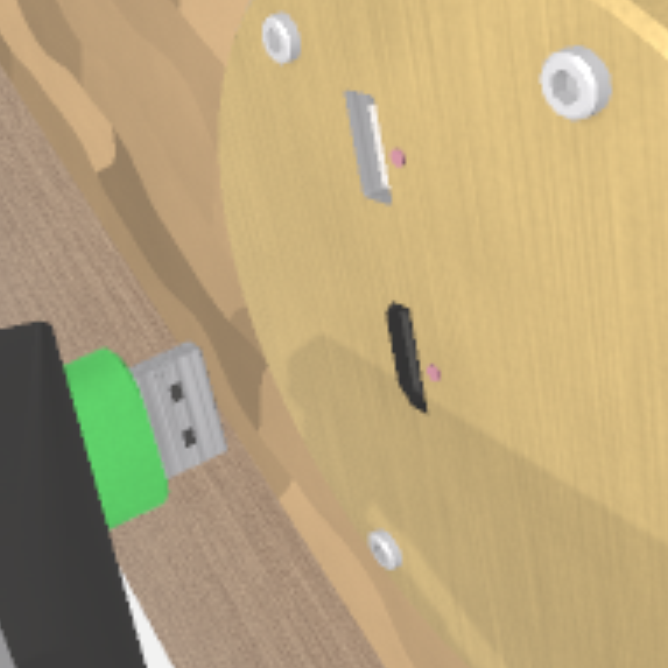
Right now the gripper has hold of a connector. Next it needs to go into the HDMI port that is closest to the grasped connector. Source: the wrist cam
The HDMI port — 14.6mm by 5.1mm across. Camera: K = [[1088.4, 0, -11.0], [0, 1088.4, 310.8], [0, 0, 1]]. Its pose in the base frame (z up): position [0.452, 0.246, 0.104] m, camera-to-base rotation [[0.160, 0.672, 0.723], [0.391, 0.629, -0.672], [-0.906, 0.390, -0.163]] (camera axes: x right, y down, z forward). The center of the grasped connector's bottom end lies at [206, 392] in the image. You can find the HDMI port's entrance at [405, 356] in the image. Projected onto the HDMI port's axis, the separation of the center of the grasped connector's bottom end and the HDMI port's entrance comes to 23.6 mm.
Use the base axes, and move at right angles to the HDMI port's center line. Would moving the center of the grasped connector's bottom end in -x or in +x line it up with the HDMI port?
+x

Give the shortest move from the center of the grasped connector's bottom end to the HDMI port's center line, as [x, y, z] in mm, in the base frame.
[2.5, 5.4, 0.0]

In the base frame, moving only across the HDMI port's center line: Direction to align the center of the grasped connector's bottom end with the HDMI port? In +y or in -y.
+y

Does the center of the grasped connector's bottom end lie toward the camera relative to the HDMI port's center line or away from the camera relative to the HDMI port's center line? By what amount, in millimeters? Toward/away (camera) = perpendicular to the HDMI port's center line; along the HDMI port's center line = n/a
Away, 0.9 mm

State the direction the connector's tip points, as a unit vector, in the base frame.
[0.00, 0.00, -1.00]
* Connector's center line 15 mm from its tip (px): [91, 445]
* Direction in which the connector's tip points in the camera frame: [0.91, -0.39, 0.16]
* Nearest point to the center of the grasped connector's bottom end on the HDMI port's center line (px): [231, 437]
